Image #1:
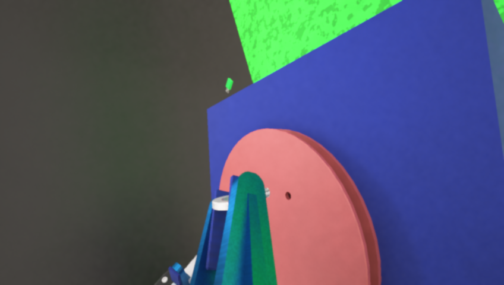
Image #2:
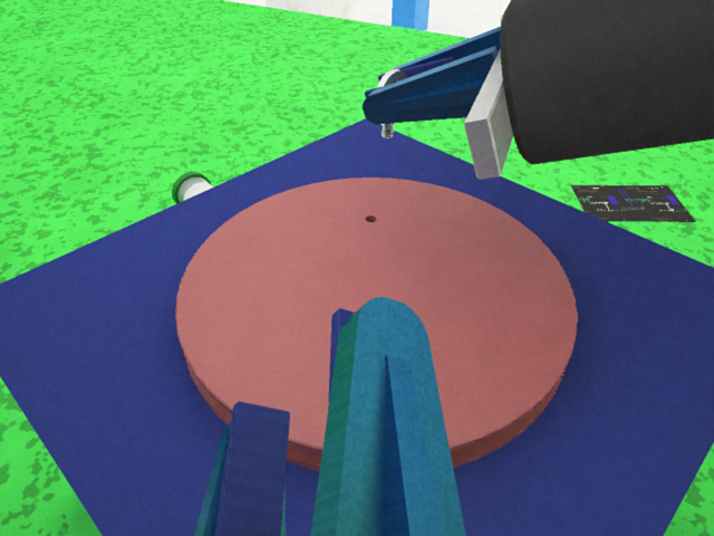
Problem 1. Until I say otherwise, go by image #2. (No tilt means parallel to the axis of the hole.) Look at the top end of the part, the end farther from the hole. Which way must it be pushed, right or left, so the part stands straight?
Left
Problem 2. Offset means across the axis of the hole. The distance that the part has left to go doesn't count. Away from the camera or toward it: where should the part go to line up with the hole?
Toward it
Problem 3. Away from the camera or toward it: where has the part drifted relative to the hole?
Away from it
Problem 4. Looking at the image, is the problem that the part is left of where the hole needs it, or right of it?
It's right of it.
